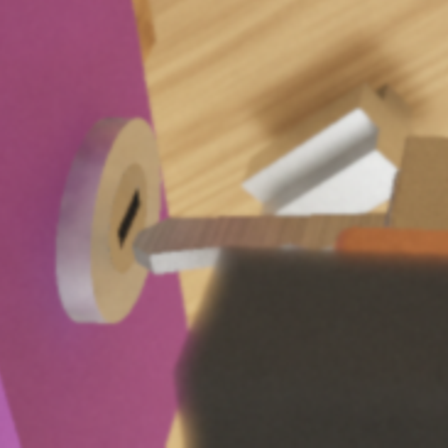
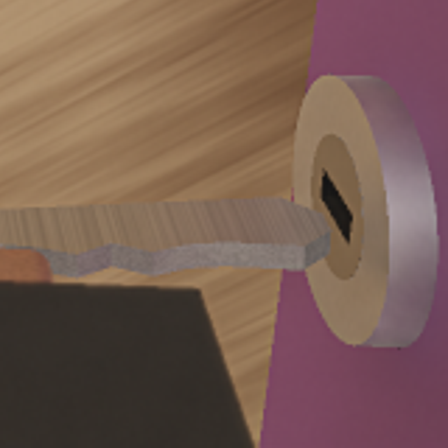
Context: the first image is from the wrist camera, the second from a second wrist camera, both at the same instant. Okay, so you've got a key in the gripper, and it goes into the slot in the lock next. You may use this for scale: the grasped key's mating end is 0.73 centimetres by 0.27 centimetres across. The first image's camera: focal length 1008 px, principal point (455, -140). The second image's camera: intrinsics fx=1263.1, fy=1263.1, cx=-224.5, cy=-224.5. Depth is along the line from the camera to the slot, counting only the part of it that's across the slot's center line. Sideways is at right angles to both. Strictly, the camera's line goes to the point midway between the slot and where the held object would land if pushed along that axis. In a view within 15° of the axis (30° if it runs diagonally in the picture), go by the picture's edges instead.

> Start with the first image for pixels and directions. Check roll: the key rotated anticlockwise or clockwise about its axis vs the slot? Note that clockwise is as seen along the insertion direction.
clockwise

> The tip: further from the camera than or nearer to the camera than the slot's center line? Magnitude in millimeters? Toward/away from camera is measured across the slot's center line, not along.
3 mm nearer

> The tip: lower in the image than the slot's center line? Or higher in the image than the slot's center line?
lower

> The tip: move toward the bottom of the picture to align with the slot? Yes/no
no

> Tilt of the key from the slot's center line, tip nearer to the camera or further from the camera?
further

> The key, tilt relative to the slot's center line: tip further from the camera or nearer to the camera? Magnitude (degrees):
4° further

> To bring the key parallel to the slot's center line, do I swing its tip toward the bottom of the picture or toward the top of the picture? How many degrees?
3° up

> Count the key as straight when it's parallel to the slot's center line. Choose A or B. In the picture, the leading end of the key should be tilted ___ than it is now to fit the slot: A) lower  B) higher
B
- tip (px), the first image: (137, 247)
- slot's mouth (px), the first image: (128, 217)
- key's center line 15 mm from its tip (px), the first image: (255, 244)
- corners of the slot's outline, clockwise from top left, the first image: (137, 185), (140, 204), (120, 250), (116, 231)
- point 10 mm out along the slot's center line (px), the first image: (206, 219)
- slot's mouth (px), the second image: (336, 205)
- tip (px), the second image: (325, 234)
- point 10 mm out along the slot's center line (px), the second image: (229, 201)
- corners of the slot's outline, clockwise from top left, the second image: (324, 167), (353, 215), (349, 246), (320, 196)
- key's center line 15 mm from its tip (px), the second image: (160, 240)
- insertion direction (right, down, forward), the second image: [1.00, 0.02, -0.07]
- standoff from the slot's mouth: 3 mm
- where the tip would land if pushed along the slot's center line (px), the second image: (354, 235)
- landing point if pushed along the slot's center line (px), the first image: (116, 246)

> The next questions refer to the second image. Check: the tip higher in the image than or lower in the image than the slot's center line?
lower
